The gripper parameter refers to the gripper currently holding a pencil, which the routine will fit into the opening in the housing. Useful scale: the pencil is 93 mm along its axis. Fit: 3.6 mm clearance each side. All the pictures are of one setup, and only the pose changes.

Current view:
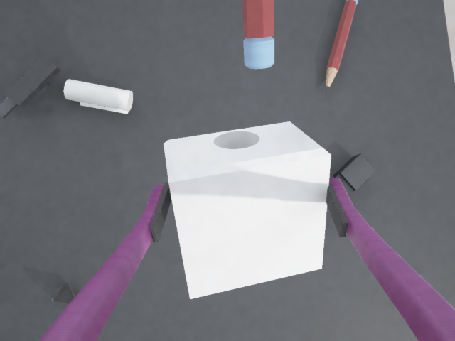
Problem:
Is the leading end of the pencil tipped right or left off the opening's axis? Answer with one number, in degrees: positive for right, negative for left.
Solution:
0

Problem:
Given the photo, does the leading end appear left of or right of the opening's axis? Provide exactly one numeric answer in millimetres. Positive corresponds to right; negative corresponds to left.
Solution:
9.2

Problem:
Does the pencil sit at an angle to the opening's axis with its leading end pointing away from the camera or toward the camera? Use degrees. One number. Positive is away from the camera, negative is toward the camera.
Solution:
0

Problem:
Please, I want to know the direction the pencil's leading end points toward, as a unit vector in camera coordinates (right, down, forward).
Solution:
[0.07, 0.88, 0.46]

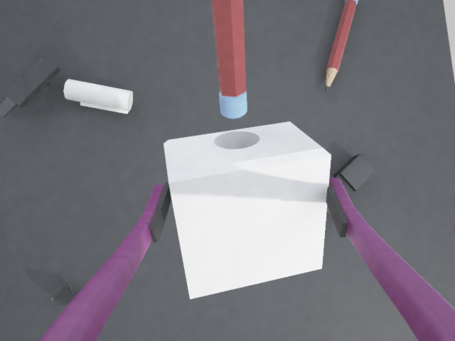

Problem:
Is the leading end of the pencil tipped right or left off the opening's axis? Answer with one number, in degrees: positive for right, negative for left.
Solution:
0

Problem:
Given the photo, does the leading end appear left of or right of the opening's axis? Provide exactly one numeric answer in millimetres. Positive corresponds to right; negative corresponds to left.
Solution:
-0.4

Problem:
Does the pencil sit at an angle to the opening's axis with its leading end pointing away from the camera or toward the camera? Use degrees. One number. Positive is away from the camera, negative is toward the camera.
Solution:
15

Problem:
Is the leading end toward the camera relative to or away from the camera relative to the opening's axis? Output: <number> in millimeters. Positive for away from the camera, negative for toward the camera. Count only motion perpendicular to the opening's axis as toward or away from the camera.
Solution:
5.2

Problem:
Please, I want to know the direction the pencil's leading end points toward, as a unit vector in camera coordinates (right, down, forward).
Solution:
[0.07, 0.74, 0.67]

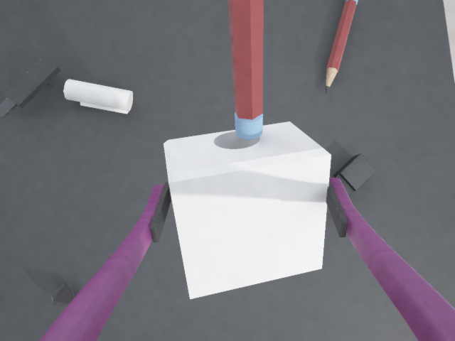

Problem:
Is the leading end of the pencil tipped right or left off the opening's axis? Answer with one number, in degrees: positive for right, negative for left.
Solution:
-1

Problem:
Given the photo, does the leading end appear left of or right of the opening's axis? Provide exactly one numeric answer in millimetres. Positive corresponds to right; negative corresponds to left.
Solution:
4.7

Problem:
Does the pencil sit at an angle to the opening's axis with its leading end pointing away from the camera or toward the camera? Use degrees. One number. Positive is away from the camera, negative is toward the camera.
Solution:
17

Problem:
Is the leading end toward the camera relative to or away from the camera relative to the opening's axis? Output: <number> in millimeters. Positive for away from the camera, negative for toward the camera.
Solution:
0.0

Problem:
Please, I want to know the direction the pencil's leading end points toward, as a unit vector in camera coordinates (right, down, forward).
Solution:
[0.07, 0.71, 0.70]
